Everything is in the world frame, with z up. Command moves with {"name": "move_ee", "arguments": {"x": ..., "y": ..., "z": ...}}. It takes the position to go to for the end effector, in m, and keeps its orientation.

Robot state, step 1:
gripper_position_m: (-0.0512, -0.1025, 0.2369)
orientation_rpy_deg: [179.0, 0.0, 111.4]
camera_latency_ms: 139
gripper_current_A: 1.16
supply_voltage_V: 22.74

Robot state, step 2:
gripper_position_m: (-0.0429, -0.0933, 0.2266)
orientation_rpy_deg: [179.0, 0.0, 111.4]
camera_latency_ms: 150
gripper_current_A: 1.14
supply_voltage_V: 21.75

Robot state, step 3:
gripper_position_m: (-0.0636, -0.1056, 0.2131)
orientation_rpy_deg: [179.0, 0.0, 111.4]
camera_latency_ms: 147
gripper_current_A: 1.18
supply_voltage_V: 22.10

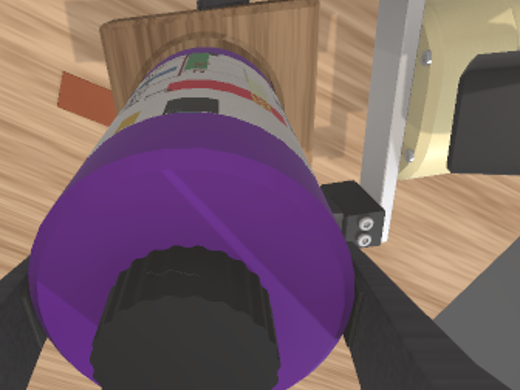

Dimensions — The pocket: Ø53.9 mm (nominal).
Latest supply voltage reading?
22.10 V

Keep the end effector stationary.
{"name": "move_ee", "arguments": {"x": -0.0636, "y": -0.1056, "z": 0.2131}}
